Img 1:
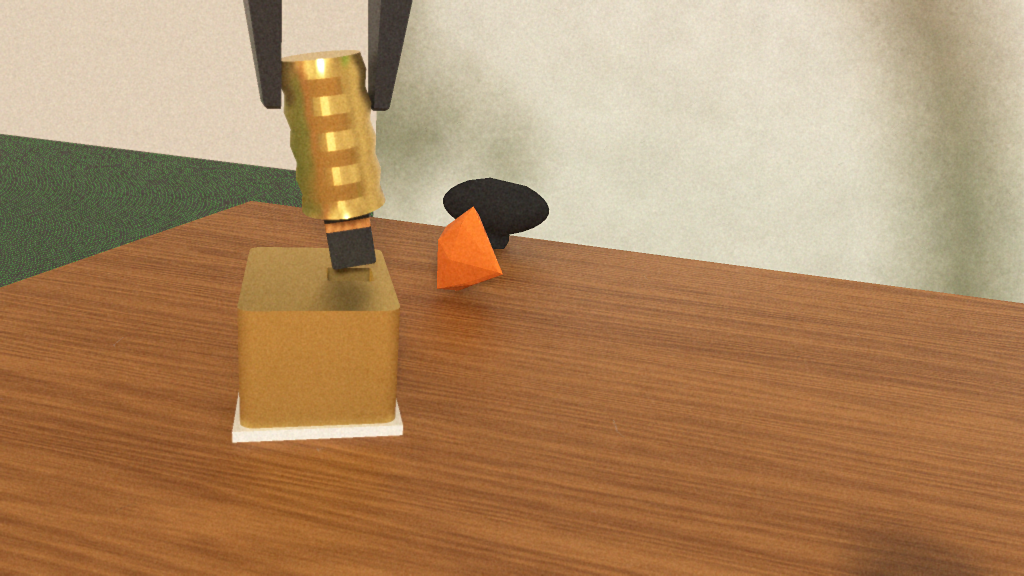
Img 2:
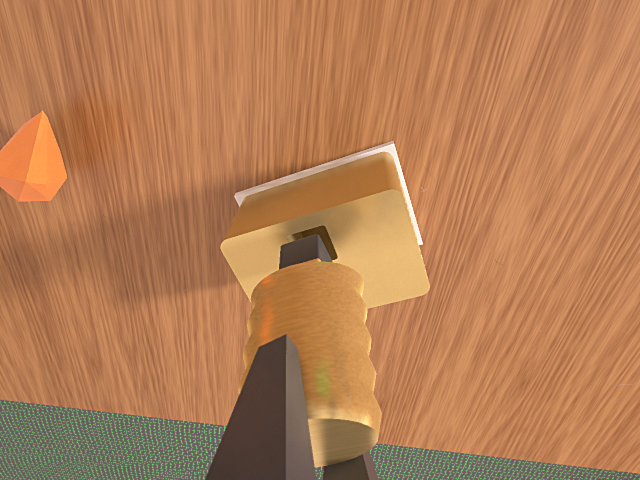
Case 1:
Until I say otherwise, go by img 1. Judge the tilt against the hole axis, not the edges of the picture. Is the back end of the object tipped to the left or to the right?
left
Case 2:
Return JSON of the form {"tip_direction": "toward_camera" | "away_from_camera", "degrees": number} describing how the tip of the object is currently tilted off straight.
{"tip_direction": "away_from_camera", "degrees": 2}
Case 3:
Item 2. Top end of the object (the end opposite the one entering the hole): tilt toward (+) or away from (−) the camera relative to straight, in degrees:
2°
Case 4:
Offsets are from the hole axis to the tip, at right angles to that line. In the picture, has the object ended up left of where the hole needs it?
No
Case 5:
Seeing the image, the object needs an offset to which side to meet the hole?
The left
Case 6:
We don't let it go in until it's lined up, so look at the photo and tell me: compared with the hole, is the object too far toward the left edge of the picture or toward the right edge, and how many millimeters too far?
Toward the right edge, 1 mm
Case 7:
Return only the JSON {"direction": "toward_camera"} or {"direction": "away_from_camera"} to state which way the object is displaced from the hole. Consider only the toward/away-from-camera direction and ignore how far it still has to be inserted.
{"direction": "away_from_camera"}
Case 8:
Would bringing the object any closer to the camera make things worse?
No
